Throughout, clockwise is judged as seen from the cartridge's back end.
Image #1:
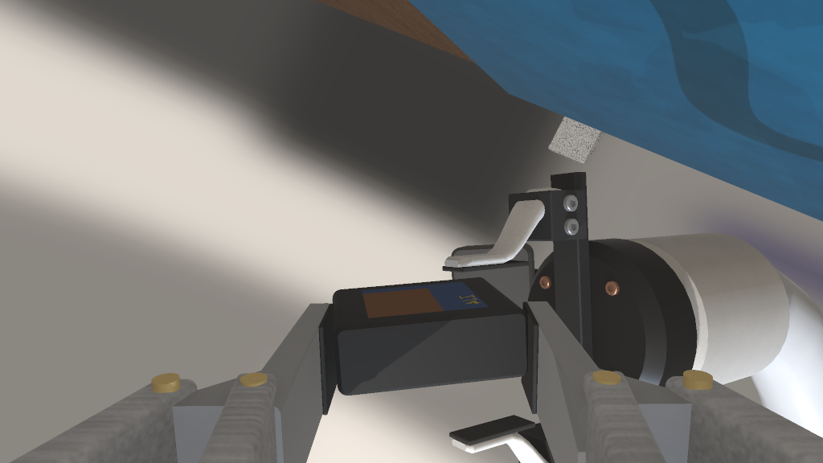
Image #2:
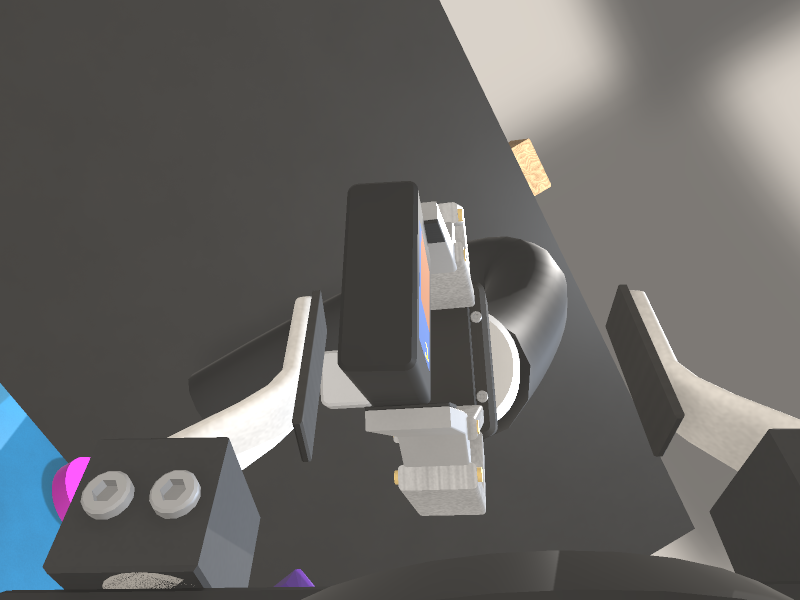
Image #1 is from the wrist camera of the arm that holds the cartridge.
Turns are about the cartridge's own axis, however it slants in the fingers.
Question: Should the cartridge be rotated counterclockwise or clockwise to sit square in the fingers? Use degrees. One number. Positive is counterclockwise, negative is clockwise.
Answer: -2.6
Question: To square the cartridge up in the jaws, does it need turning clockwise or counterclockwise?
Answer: clockwise
